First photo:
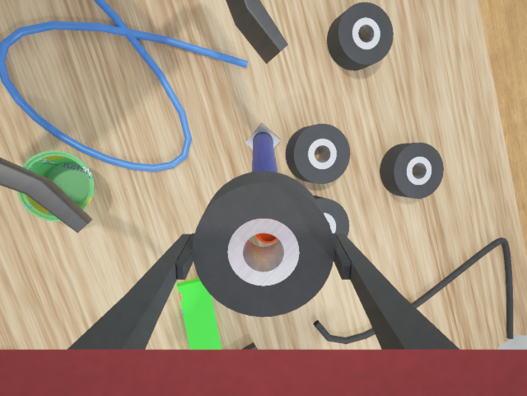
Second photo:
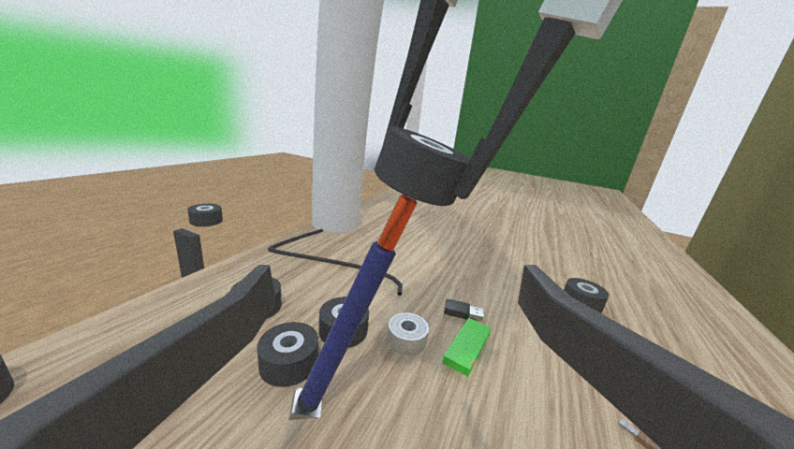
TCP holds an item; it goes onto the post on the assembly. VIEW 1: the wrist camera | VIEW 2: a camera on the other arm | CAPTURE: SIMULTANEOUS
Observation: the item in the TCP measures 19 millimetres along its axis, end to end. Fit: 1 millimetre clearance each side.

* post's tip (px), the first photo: (268, 233)
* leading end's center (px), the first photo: (263, 230)
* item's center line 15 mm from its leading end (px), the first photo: (263, 247)
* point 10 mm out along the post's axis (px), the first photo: (269, 247)
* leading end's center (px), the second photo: (414, 185)
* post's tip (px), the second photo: (410, 196)
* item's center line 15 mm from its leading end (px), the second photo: (428, 152)
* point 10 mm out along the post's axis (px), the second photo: (420, 176)
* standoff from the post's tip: 5.7 mm
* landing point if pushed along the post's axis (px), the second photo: (408, 197)
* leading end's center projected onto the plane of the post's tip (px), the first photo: (263, 222)
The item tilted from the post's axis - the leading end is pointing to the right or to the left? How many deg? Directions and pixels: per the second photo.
right, 3°
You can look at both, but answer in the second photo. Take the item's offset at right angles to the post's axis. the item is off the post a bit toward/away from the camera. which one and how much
toward, 4.1 mm
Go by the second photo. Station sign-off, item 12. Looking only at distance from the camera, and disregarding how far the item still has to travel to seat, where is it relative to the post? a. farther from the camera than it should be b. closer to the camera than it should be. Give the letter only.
b
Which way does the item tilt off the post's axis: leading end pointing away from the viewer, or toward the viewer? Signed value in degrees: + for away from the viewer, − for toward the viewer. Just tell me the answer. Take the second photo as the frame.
7
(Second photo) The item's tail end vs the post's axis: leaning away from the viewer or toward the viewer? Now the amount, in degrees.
toward, 7°
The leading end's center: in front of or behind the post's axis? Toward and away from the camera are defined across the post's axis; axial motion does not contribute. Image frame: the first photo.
in front
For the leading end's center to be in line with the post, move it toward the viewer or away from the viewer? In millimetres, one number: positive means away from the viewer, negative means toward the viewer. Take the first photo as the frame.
3.8
